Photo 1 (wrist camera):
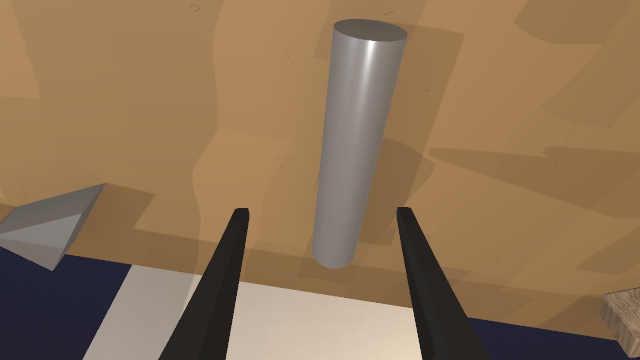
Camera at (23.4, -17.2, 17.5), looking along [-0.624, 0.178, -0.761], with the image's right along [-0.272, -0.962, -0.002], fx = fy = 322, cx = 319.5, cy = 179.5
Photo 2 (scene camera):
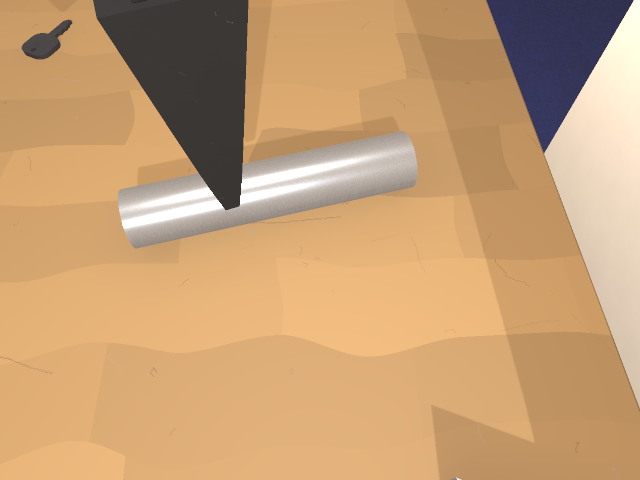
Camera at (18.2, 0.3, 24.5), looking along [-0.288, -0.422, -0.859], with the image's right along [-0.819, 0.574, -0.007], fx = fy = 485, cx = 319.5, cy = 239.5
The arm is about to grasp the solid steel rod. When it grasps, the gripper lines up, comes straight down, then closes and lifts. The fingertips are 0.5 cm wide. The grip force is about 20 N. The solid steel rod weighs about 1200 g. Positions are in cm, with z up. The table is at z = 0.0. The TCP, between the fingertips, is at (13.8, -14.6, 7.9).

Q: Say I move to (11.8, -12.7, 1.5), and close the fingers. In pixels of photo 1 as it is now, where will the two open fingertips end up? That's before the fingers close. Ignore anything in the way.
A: (253, 164) and (353, 163)

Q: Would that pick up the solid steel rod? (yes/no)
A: no

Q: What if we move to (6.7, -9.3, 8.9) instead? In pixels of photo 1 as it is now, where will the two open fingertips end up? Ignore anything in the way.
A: (211, 323) and (321, 323)

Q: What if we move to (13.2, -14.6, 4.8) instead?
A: (264, 176) and (387, 175)
